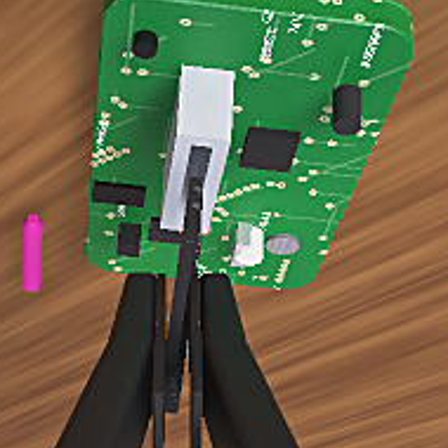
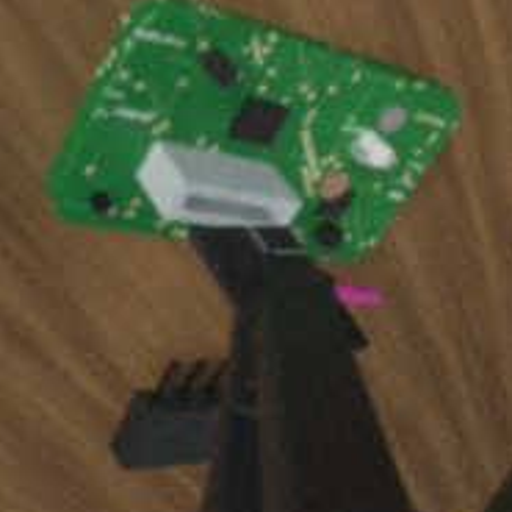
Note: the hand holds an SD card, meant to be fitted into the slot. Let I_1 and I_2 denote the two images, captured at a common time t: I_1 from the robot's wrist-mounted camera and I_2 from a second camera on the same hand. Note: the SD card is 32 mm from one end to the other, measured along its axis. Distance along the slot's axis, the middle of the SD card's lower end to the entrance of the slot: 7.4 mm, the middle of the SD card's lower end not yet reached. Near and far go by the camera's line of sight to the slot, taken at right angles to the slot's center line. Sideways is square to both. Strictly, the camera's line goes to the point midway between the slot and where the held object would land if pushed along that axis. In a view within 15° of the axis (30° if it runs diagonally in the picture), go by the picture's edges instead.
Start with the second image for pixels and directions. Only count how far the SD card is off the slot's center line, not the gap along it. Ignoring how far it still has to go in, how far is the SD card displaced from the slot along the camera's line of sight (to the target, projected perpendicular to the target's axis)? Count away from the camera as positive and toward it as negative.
-3.7 mm
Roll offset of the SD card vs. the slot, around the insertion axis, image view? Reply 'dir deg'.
ccw 6
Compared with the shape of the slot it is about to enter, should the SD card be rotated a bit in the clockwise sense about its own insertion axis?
Yes
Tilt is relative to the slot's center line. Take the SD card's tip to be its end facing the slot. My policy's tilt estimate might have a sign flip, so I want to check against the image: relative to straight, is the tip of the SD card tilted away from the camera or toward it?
The tip is tilted toward the camera.
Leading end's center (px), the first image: x=196, y=211
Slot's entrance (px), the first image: x=193, y=187
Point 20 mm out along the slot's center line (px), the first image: x=186, y=289
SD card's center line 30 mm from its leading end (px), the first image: x=172, y=378
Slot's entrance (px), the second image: x=235, y=210
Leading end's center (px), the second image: x=237, y=228
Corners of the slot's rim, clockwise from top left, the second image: x=189, y=194, x=286, y=211, x=278, y=224, x=181, y=208
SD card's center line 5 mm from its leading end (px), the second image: x=249, y=246
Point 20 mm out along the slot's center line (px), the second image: x=283, y=274
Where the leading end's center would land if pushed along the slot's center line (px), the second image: x=220, y=205
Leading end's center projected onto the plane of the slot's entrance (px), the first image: x=198, y=174
